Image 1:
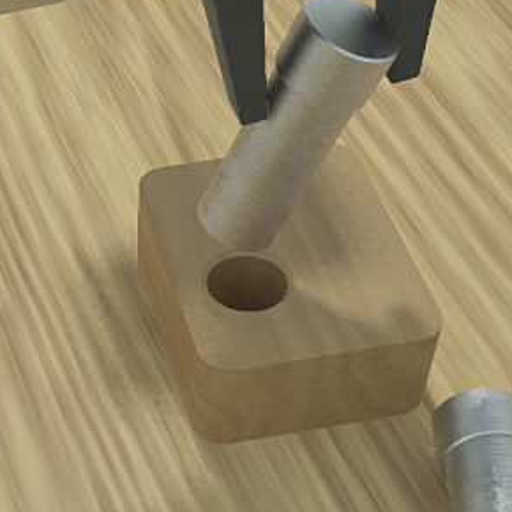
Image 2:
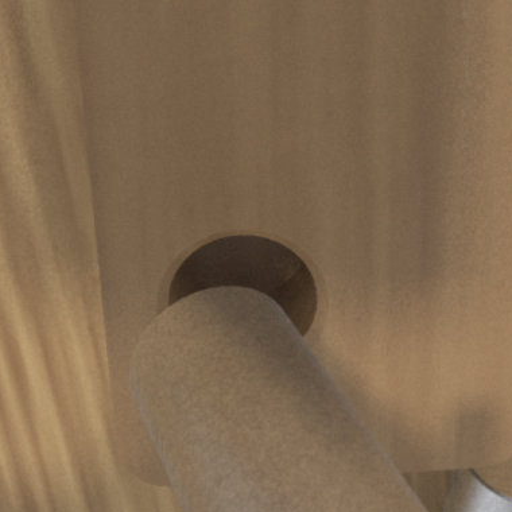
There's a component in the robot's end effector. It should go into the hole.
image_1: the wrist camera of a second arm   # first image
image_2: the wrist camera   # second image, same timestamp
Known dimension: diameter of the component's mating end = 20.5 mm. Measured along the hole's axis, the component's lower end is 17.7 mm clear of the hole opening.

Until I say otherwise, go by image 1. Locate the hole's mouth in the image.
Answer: [247, 279]
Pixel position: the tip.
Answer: [236, 221]
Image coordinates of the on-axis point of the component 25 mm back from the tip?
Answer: [280, 146]
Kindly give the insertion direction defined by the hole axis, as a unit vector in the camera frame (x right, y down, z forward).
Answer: [0.04, 0.64, 0.77]
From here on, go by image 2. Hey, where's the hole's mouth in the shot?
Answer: [243, 307]
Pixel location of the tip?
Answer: [213, 359]
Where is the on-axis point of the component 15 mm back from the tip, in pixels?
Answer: [257, 435]
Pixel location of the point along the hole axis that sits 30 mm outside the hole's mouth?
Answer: [244, 436]
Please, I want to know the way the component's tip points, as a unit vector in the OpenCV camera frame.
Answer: [-0.45, -0.44, 0.78]
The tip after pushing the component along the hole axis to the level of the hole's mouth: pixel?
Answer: [216, 291]
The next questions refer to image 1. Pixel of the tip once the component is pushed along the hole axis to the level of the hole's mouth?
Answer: [231, 274]
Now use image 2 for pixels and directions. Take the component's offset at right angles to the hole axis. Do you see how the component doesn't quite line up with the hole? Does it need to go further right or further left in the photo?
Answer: It needs to go further right.
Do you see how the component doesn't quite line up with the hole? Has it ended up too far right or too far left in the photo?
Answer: It's ended up too far left.
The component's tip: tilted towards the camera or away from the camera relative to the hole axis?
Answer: Towards
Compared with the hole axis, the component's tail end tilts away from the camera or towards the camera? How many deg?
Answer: 5 degrees away
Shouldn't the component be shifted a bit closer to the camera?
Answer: No
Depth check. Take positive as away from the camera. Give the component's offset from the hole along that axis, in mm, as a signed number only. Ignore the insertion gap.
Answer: -2.5
